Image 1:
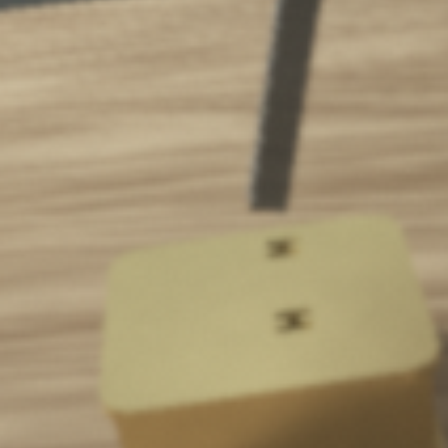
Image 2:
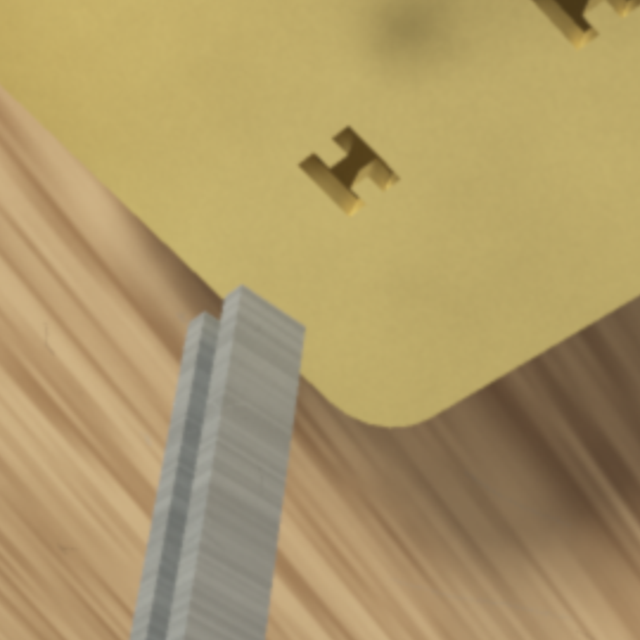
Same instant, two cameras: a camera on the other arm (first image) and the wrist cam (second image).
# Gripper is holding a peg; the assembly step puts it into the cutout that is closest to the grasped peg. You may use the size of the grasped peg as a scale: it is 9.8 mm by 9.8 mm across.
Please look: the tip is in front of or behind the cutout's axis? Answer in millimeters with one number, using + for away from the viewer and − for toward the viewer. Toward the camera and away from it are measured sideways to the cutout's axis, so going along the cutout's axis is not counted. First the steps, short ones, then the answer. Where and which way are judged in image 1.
Image 1: tip at [266, 203], cutout at [293, 320]
Image 2: tip at [246, 325], cutout at [348, 171]
Let g be the gap along the axis, d the offset away from image 1's camera, and s the offset to the right in image 1
s ≈ -2.7 mm
In image 1 it looks 31.4 mm out along the axis: 0.83 g + 0.55 d = 31.4
In image 2 it looks 21.2 mm out along the axis: 0.58 g - 0.75 d + 0.31 s = 21.2
Solving: g = 37.9 mm, d = -0.1 mm
Answer: -0.1

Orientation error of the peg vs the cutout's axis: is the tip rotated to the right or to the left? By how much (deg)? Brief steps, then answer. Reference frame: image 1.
Tip at [266, 203]
50 mm back along its center line: [294, 23]
If it were straight, that would be at [241, 24]
The difference has a component of 52.8 px to the right
At about 4.12 px/mm, that's 52.8 / 4.12 = 12.8 mm
Its tail end leans asin(12.8 / 50) = 15° that way, so its tip points to the left
Answer: 15 deg left

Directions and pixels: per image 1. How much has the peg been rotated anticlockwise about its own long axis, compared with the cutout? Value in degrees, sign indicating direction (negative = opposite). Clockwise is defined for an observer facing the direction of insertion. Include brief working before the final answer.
Across its tip, its midline runs from [248, 201] to [285, 204]
Matched to the cutout, that would run from [248, 201] to [285, 204]
So it's rolled about 0°
Answer: 0

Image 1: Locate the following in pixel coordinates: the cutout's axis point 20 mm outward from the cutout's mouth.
[285, 259]

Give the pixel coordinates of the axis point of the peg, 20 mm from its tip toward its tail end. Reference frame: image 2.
[225, 458]

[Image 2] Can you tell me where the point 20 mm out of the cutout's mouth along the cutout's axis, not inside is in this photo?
[306, 255]

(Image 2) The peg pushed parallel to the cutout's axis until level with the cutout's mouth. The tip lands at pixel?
[334, 158]

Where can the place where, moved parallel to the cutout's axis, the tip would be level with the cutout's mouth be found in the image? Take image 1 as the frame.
[284, 321]

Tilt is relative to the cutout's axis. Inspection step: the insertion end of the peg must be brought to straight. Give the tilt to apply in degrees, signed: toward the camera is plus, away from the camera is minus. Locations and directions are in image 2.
-5°

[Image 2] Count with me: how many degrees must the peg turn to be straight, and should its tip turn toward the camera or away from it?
5 degrees, away from the camera.

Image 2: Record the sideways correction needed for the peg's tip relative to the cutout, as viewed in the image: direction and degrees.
Right, 14°

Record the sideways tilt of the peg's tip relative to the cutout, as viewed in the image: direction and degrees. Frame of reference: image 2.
Left, 14°
